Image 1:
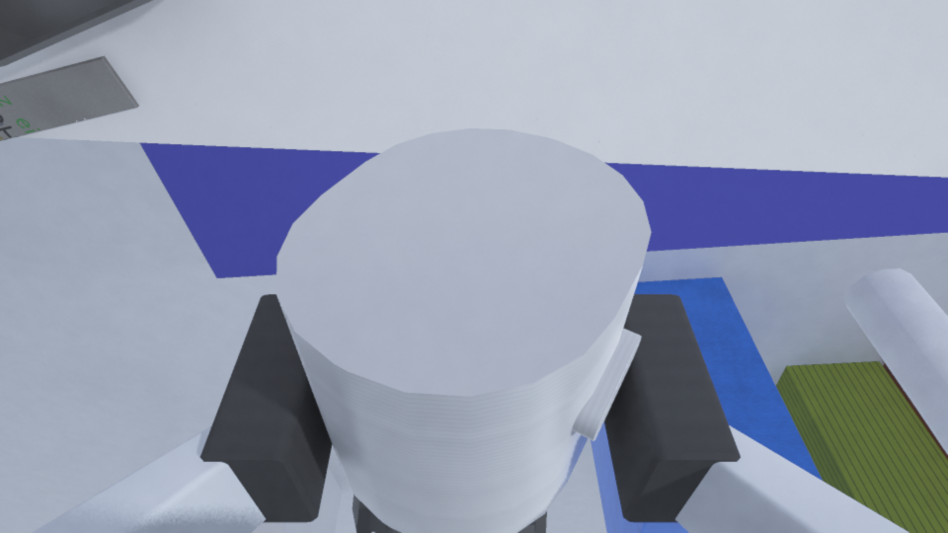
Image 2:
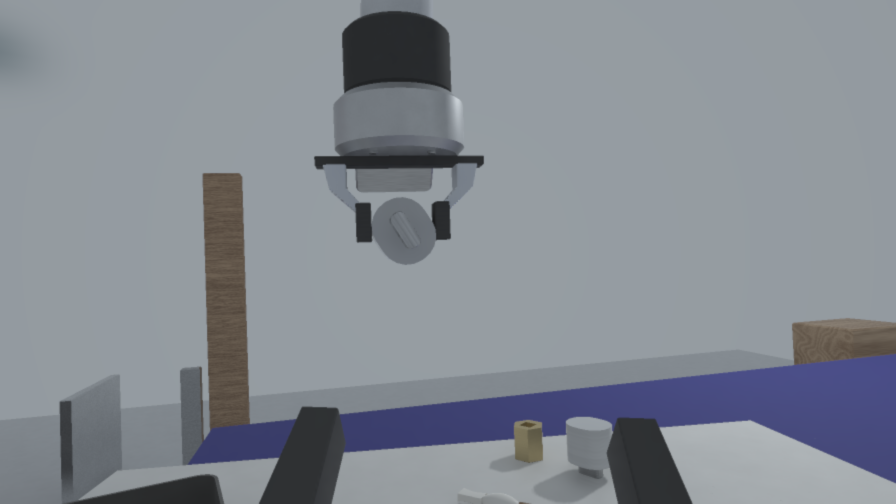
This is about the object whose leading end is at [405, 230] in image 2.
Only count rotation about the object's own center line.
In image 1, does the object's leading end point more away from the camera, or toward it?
Away

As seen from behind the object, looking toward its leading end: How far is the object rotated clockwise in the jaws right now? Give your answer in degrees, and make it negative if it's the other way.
31

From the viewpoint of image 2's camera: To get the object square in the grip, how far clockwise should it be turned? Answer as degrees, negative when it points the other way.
31

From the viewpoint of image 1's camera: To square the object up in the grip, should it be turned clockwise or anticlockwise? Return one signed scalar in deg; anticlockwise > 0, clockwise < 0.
31
